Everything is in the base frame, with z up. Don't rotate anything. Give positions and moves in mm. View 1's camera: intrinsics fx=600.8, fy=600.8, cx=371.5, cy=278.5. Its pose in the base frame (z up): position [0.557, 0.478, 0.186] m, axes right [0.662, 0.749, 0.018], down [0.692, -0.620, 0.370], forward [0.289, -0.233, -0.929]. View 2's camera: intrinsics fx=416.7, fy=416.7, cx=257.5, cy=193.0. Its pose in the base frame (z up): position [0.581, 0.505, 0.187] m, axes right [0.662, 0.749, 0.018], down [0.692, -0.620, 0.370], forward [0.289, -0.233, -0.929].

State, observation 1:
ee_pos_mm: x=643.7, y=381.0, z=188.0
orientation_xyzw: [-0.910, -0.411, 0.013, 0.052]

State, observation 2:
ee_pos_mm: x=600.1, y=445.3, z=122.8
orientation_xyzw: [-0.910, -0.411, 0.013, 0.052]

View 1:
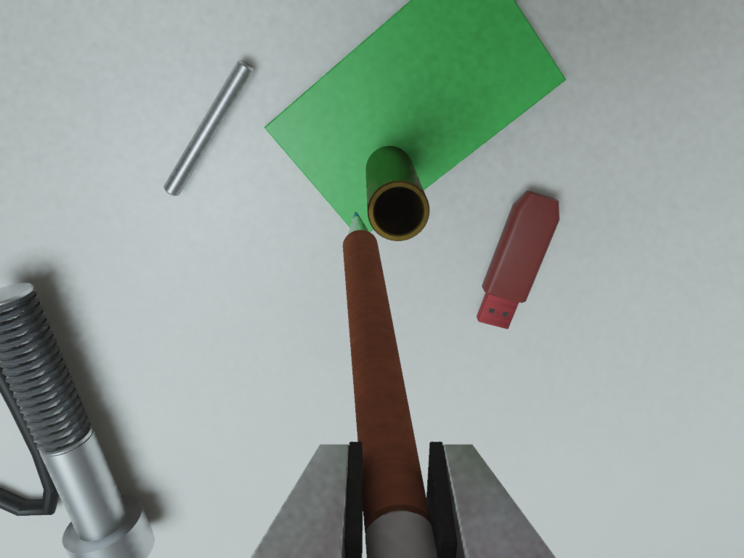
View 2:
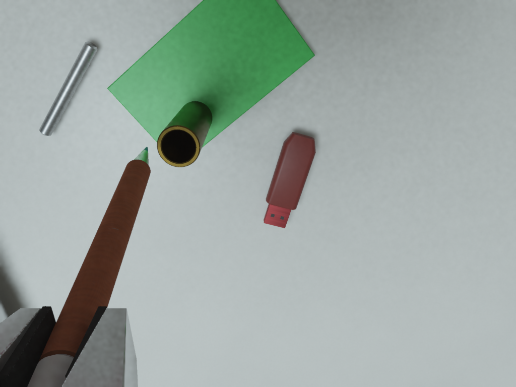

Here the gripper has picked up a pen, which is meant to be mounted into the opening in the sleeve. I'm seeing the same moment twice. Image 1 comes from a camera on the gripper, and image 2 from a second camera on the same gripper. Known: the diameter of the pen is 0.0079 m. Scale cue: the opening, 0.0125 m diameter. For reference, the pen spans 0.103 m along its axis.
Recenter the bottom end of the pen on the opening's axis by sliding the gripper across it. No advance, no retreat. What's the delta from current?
x=7.6, y=7.9, z=0.0
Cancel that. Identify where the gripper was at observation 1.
x=643.7, y=381.0, z=188.0
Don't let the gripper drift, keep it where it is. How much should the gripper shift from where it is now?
x=0.0, y=0.0, z=0.0
